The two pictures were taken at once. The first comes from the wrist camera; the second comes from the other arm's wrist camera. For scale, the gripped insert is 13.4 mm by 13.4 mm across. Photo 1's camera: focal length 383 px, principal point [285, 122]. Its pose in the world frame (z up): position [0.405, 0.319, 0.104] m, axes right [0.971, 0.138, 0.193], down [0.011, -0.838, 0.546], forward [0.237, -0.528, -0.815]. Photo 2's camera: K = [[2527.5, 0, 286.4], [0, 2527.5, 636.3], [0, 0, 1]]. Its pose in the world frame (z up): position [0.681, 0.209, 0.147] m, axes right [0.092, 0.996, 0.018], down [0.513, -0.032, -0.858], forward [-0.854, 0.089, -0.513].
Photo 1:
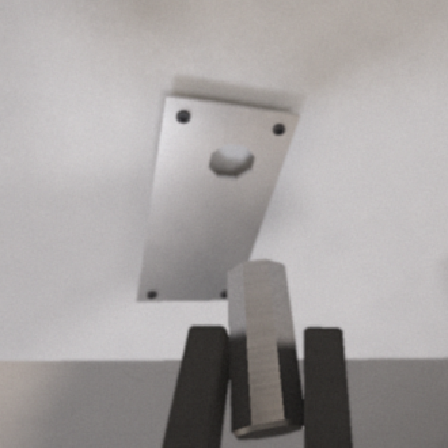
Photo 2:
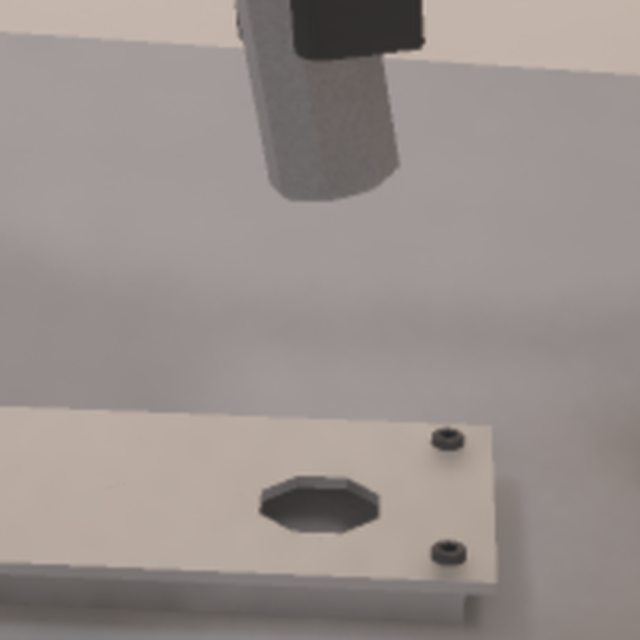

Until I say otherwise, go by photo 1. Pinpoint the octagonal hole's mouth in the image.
[231, 162]

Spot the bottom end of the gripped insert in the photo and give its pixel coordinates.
[256, 271]

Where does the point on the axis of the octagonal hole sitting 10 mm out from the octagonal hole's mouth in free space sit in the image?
[234, 183]

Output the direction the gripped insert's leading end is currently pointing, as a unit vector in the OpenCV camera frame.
[-0.13, -0.69, 0.71]

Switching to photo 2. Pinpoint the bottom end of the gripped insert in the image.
[335, 180]

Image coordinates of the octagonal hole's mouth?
[320, 504]

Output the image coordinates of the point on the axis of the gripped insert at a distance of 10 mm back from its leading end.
[320, 92]

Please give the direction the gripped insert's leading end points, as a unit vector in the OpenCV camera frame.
[0.17, 0.85, 0.49]

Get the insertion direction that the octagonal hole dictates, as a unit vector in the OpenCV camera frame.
[-0.02, 0.86, 0.51]

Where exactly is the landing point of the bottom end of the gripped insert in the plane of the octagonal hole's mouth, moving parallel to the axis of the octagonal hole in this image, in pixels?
[325, 514]

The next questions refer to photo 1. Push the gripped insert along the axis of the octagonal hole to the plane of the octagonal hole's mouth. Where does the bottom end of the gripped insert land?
[239, 161]

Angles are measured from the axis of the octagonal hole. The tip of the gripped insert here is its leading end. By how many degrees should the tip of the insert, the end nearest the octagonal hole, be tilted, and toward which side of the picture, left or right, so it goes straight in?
4° to the left

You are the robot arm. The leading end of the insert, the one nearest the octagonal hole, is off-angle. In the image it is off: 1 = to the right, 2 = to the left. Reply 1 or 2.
1

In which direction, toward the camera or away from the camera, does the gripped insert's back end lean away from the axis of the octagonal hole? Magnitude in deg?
Away, 10°

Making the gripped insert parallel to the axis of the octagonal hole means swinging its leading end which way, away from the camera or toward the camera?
Away

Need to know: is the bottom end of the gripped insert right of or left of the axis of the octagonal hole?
Right

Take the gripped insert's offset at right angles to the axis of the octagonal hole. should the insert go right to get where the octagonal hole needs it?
no

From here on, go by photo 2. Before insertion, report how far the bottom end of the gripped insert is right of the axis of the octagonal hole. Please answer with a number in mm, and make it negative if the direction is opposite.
1
